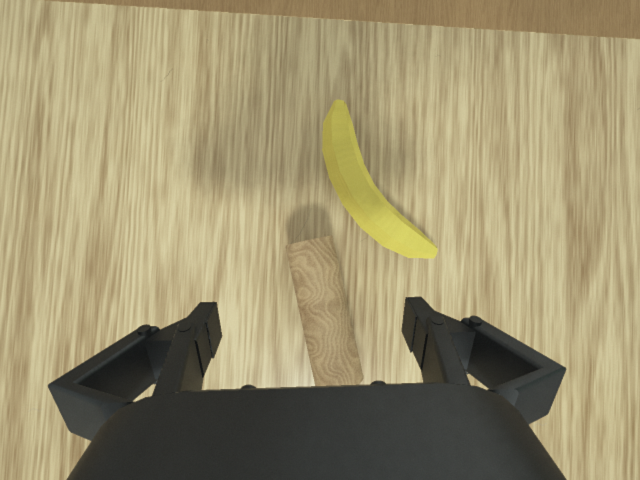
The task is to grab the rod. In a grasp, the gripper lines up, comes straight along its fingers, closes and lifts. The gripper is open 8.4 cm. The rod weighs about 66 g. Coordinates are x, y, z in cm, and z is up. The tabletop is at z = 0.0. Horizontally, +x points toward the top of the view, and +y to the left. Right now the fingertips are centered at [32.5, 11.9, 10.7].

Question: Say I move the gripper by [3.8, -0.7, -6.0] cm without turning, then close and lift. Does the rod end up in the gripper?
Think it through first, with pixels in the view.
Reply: Open fingertips: [258, 239] and [386, 237]
Their height above the table: 4.7 cm
Way in: clear.
Between the pads: nothing. They close 0.8 cm short of it.
Answer: No.

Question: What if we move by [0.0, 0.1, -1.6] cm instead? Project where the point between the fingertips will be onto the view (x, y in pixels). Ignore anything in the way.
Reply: [311, 310]

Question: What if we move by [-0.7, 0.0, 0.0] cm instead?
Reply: [312, 332]
